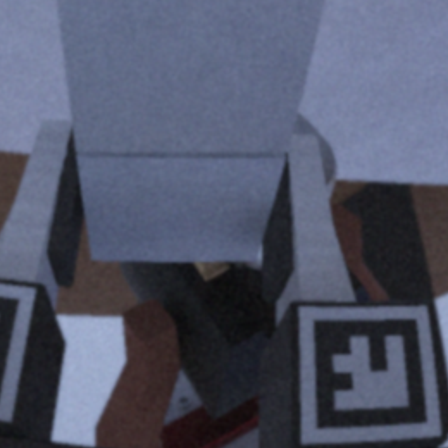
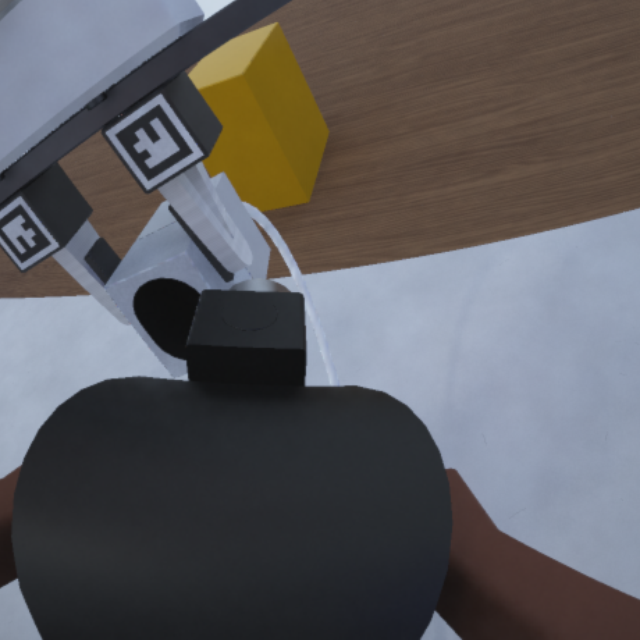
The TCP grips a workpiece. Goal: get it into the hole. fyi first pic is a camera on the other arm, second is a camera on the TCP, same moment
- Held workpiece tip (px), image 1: (275, 146)
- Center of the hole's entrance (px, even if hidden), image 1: (172, 180)
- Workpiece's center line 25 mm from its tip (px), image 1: (259, 222)
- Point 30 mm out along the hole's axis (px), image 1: (167, 267)
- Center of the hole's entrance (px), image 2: (178, 321)
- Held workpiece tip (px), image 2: (259, 321)
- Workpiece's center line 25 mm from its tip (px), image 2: (253, 397)
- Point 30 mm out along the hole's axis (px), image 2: (144, 410)
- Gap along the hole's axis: 0.5 mm
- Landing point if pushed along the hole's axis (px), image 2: (260, 320)
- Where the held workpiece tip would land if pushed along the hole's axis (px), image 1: (275, 144)
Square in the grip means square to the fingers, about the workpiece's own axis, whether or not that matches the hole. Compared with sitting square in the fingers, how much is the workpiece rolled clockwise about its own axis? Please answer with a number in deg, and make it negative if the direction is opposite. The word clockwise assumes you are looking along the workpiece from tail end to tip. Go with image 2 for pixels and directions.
0
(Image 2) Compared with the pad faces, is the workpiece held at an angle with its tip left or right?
Left
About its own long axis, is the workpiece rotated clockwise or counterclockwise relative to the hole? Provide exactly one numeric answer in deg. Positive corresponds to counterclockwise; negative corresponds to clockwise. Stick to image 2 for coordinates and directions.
-29
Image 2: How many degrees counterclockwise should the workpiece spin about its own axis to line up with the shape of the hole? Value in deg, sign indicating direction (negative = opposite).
29
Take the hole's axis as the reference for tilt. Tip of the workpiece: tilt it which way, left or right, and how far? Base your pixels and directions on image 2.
2° to the right
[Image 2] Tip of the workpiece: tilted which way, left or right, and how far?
2° to the left
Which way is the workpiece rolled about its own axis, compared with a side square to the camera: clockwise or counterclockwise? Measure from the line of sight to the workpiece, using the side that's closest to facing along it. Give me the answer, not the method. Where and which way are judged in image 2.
Counterclockwise
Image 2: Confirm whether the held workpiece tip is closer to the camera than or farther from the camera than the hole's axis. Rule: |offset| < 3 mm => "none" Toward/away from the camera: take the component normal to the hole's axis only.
Closer
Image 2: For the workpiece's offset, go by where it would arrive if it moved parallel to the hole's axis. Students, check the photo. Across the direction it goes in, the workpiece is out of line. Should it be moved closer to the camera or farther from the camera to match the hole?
Farther
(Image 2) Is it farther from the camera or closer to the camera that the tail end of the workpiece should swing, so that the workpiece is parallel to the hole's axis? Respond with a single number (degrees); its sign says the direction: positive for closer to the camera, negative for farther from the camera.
-1
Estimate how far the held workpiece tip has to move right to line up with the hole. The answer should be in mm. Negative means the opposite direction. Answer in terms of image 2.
-18.2
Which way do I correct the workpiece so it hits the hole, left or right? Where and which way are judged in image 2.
left
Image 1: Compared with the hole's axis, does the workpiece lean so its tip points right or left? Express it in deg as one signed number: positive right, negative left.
-2
